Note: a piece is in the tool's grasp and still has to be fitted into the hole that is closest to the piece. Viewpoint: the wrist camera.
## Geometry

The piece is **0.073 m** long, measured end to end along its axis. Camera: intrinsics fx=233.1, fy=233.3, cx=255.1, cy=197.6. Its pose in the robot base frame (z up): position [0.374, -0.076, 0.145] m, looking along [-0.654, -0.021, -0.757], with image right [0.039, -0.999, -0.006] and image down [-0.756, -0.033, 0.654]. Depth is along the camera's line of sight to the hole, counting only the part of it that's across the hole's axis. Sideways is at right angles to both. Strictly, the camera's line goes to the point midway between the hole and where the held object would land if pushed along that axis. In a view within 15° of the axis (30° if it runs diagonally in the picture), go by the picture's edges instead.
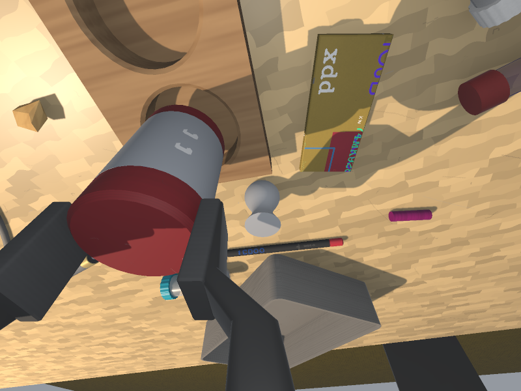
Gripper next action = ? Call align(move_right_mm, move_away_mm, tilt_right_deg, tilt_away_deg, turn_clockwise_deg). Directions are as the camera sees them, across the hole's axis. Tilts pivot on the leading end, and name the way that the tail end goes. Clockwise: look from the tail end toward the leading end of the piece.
align(1.2, -3.8, 0, 0, 0)
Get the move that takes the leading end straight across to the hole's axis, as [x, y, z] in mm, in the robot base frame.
[2.7, -2.9, 0.0]
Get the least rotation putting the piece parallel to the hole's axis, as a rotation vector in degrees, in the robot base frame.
[0, 0, 0]
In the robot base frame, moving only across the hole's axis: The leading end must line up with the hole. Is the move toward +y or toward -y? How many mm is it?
-y, 3 mm
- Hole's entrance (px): [191, 136]
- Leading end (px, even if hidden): [186, 142]
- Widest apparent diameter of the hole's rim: 98 px
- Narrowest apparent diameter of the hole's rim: 80 px
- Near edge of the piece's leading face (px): [200, 113]
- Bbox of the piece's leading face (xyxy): [149, 107, 221, 172]
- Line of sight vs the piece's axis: 32 deg
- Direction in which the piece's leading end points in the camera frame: [0.01, -0.66, 0.76]
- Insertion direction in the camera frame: [0.01, -0.65, 0.76]
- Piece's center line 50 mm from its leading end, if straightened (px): [158, 200]
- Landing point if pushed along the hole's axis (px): [187, 140]
